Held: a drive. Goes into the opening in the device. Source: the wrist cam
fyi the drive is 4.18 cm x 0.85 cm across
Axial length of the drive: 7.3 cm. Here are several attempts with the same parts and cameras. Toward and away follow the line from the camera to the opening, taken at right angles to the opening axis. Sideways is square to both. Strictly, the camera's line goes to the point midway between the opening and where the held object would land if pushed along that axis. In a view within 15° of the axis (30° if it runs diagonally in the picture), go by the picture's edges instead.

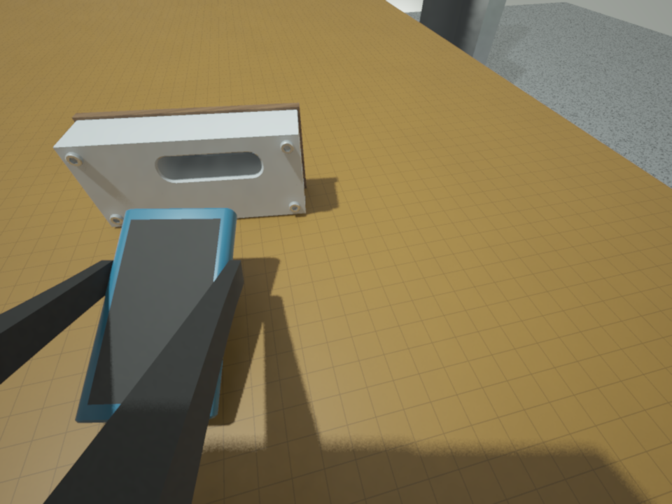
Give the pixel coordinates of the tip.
[182, 212]
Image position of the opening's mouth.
[210, 167]
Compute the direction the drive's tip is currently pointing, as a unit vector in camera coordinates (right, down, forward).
[-0.02, -0.93, 0.36]

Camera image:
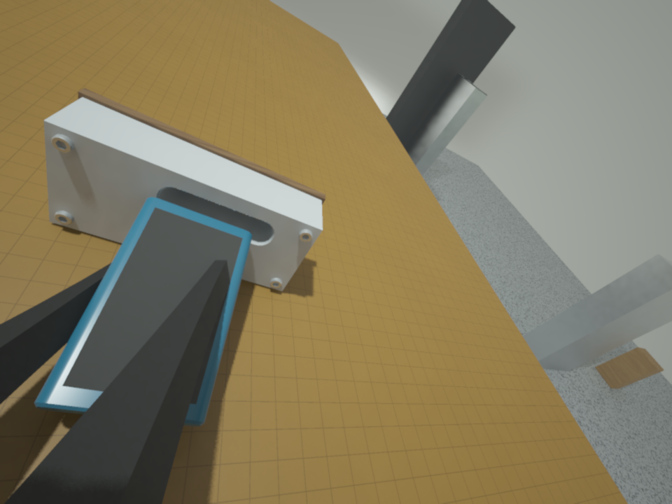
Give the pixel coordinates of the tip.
[202, 219]
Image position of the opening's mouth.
[218, 218]
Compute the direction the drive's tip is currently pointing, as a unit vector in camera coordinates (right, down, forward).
[0.05, -0.81, 0.58]

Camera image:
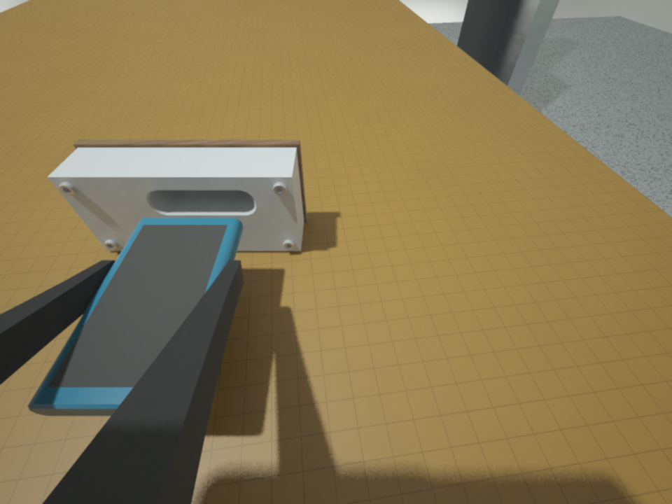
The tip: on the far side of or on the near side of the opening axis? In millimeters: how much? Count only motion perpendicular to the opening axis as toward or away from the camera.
0.0 mm
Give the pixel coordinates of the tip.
[193, 223]
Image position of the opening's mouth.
[202, 203]
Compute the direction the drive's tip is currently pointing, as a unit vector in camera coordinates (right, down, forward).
[0.00, -0.75, 0.67]

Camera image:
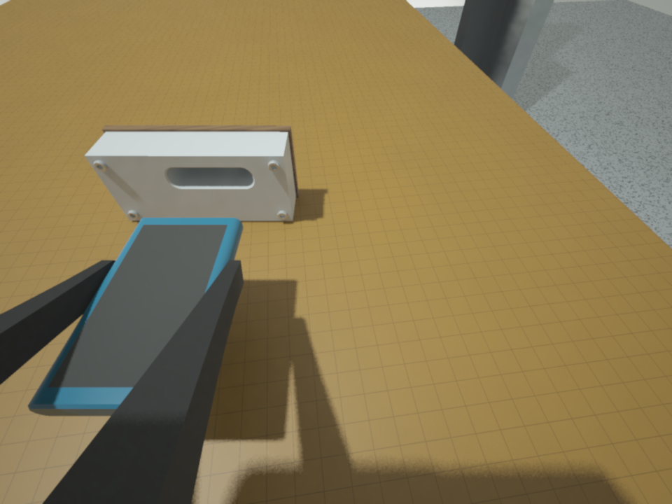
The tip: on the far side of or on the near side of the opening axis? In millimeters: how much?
near side, 14.6 mm
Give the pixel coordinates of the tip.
[193, 223]
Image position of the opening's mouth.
[209, 178]
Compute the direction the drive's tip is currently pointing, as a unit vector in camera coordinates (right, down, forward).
[0.00, -0.75, 0.67]

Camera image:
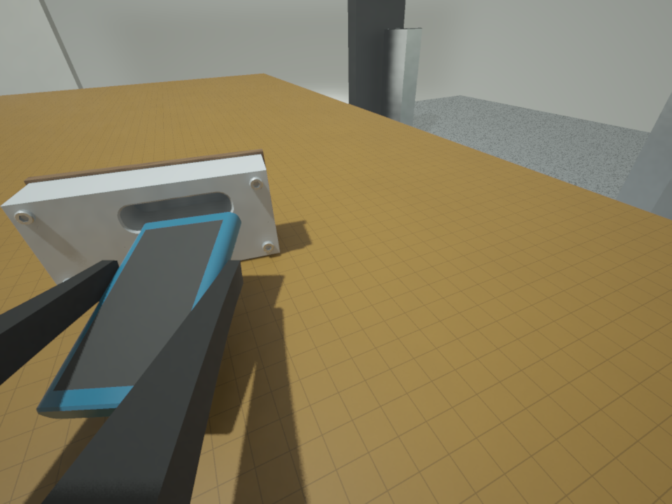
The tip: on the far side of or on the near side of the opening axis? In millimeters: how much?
near side, 3.2 mm
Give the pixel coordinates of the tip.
[192, 223]
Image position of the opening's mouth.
[178, 212]
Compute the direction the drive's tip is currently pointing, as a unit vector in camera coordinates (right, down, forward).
[0.00, -0.75, 0.67]
